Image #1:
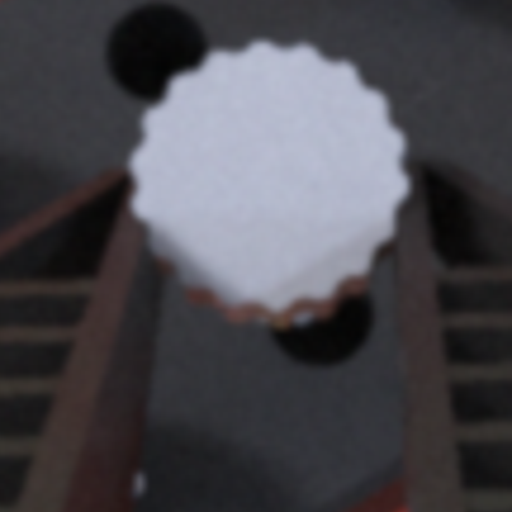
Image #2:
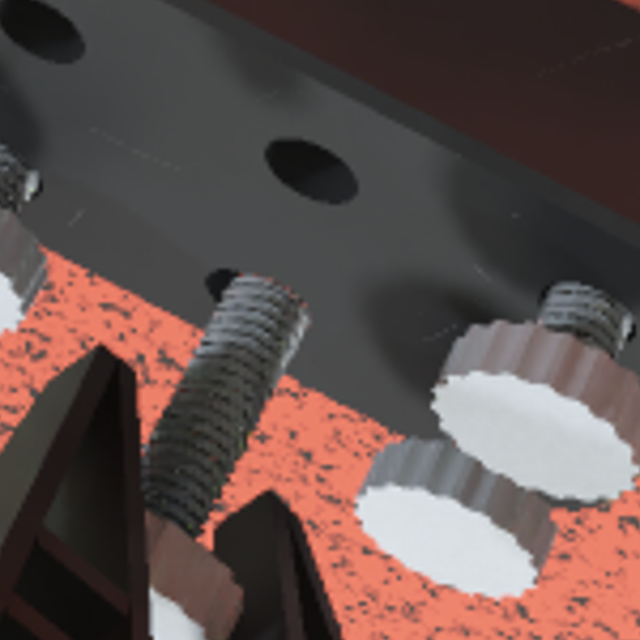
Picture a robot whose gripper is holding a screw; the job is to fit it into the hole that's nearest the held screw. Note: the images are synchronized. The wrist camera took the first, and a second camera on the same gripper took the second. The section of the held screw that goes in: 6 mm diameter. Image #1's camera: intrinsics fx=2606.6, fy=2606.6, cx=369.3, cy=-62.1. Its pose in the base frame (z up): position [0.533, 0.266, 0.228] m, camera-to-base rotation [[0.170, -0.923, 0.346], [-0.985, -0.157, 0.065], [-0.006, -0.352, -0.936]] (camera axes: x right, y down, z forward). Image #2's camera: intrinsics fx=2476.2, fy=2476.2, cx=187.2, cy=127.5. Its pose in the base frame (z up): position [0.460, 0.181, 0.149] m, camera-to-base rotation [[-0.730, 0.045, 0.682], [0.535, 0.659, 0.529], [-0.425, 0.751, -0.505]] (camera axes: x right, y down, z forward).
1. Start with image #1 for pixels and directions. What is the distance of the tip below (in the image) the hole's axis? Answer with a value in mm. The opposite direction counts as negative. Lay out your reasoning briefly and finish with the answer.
Tip at (285, 279), hole at (320, 314)
Gap along the axis ≈ 9.7 mm
Pushed straight in, it lands at (291, 314)
Its miss has a component of 0.3 px toward the bottom of the picture
Scale that way ≈ 15.4 px/mm
Offset = 0.3 / 15.4 = 0.0 mm
=> 0.0

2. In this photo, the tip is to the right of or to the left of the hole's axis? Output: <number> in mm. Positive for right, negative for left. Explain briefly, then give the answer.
Tip at (285, 279), hole at (320, 314)
Gap along the axis ≈ 9.7 mm
Pushed straight in, it lands at (291, 314)
Its miss has a component of 29.7 px left
Scale that way ≈ 15.6 px/mm
Offset = 29.7 / 15.6 = 1.9 mm
=> -1.9

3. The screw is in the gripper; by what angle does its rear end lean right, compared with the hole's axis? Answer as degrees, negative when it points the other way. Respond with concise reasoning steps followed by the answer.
Tip at (285, 279)
20 mm back along its center line: (272, 194)
If it were straight, that would be at (272, 194)
The difference has a component of 0.0 px left
At about 18.72 px/mm, that's 0.0 / 18.72 = 0.0 mm
Its rear end leans asin(0.0 / 20) = 0° that way
=> 0
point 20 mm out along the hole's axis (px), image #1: (312, 238)
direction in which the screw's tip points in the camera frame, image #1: [0.01, 0.35, 0.94]
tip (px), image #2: (270, 301)
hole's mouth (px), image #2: (311, 171)
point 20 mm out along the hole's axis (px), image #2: (185, 409)
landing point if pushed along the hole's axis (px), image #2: (329, 188)

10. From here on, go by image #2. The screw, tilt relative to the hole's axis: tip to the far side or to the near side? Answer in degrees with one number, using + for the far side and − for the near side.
0
